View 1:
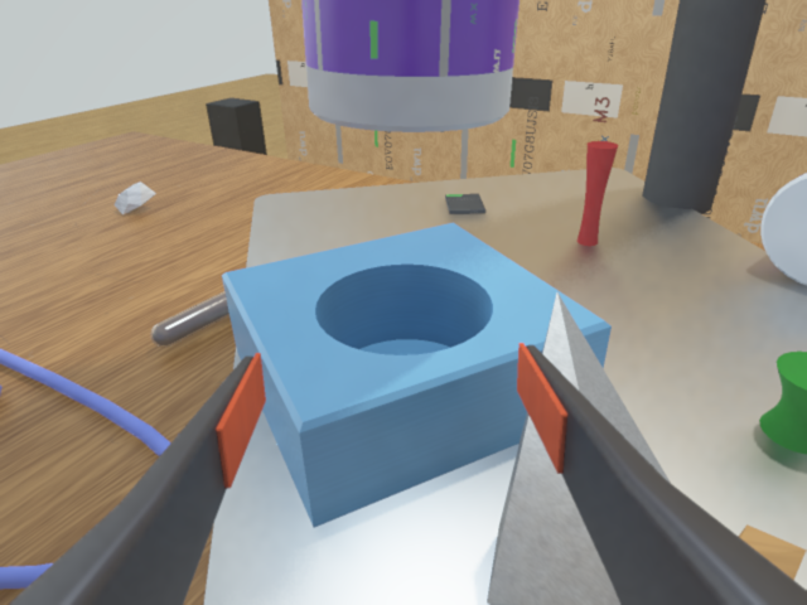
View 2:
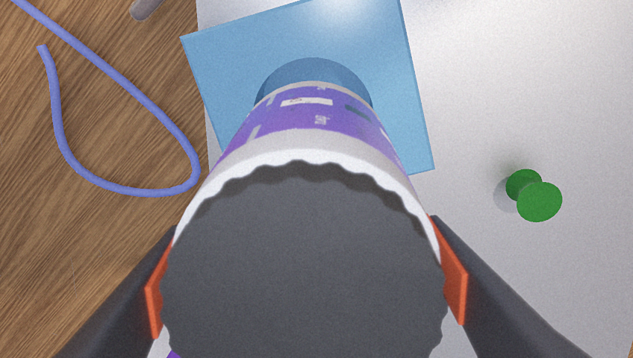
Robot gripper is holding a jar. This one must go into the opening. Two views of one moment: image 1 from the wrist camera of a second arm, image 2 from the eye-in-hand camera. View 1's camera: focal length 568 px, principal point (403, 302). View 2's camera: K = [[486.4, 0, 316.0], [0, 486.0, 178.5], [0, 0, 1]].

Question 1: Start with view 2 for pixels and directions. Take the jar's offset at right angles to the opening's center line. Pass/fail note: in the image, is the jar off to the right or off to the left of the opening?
Off to the right

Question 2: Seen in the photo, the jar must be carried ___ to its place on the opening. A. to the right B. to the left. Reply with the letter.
B

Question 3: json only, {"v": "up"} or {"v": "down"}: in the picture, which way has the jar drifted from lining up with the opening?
{"v": "up"}

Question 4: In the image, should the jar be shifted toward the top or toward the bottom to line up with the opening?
Toward the bottom

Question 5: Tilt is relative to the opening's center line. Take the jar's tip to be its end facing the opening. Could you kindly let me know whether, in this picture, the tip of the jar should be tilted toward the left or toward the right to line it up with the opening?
The tip should be tilted toward the right.

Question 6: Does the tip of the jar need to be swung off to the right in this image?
Yes.

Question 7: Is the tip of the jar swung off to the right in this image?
No.
